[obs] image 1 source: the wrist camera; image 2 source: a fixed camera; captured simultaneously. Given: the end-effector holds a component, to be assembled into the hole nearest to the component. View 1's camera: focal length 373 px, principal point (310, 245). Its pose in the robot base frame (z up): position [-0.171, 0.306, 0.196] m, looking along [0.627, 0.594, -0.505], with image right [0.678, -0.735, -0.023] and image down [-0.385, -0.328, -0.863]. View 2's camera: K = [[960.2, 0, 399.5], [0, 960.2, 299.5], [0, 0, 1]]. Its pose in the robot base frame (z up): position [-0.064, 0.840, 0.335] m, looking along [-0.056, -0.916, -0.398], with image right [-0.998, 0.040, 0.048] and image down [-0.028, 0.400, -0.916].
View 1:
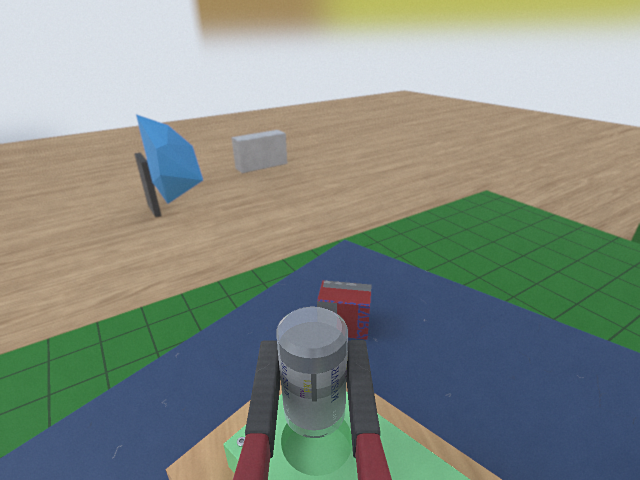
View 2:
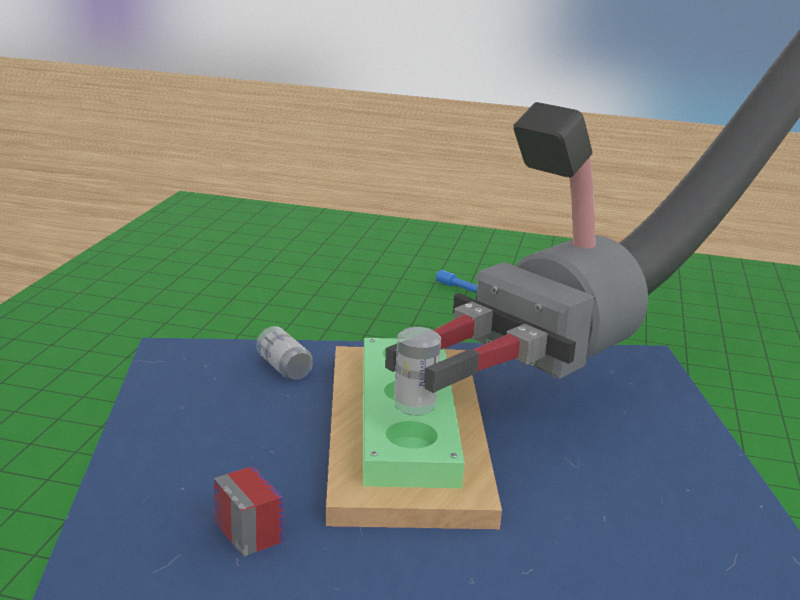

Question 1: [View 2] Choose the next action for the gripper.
It's lined up and straight, so slide it straight in.
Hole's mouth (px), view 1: (316, 438)
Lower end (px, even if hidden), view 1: (314, 412)
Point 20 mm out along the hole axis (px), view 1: (315, 408)
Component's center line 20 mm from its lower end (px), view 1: (313, 377)
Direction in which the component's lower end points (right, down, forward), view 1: [0.03, 0.86, 0.51]
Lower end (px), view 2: (414, 406)
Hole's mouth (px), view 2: (411, 434)
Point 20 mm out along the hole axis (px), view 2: (413, 403)
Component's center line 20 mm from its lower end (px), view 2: (416, 375)
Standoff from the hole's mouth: 18.0 mm
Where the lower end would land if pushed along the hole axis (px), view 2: (412, 434)
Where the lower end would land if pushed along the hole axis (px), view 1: (315, 439)
